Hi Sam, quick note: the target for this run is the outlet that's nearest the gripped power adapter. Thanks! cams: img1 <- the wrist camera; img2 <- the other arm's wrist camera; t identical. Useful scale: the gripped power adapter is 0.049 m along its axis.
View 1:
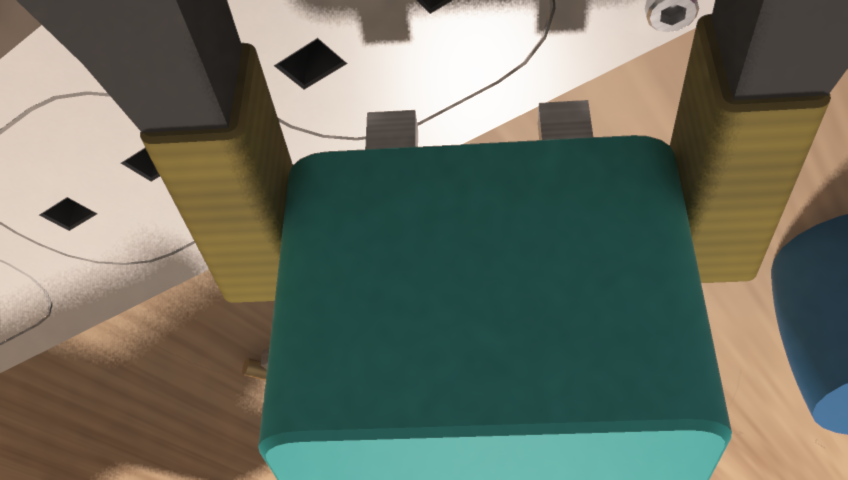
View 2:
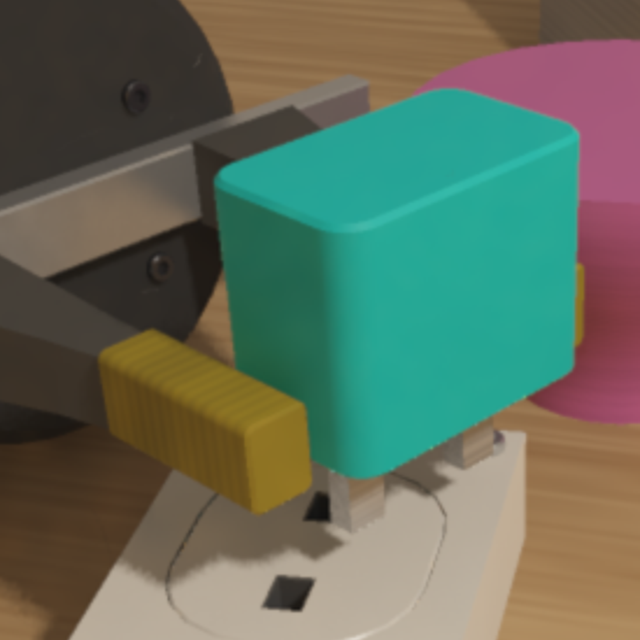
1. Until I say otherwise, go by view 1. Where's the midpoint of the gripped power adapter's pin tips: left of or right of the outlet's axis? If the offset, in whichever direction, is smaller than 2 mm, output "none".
Right
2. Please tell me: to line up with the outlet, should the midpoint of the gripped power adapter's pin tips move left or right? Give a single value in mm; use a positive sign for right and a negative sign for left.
-13.4
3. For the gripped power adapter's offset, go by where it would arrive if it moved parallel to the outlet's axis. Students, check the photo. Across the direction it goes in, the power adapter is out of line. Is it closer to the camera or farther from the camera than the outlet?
Farther
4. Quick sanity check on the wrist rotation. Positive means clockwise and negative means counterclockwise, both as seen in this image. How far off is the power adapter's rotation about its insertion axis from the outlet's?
33°
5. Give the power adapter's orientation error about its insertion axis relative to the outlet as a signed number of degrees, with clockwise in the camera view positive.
33°
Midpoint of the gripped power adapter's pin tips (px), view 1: (477, 114)
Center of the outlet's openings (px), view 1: (372, 26)
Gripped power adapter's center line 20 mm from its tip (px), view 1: (482, 240)
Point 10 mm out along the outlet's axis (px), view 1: (370, 82)
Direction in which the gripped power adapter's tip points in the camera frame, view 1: [0.00, -0.82, 0.57]
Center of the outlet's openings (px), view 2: (309, 548)
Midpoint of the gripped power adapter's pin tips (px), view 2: (415, 490)
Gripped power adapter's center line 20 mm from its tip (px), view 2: (410, 363)
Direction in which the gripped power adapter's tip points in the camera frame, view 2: [0.01, 0.78, 0.62]
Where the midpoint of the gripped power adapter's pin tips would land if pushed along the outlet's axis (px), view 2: (417, 535)
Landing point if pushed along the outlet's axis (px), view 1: (475, 71)
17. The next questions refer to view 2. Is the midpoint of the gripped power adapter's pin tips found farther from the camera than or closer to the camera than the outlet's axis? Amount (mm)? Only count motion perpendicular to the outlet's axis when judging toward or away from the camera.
1.6 mm farther
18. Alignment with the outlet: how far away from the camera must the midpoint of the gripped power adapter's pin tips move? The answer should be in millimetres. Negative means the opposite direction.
-1.6
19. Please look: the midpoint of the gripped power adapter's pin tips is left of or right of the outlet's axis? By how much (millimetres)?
15.6 mm right
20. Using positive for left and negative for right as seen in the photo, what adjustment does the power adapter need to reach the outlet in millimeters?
+15.6 mm
